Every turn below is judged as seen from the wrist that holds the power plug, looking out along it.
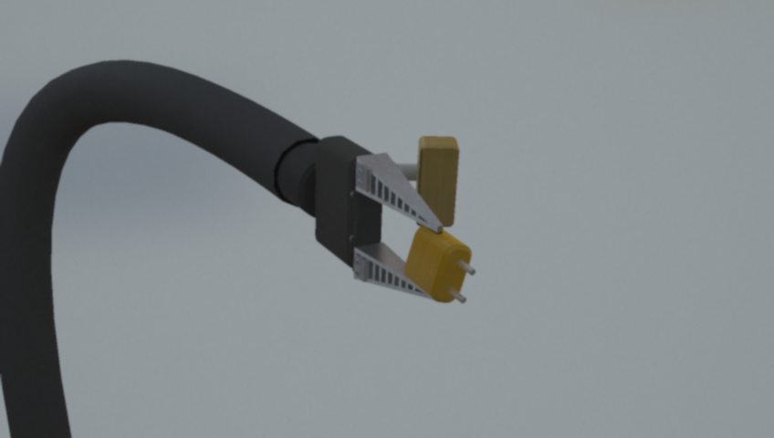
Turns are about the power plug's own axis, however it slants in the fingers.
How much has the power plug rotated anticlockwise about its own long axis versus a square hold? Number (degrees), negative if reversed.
16.1

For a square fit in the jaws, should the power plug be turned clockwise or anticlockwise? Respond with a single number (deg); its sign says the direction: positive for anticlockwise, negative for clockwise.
-16.1
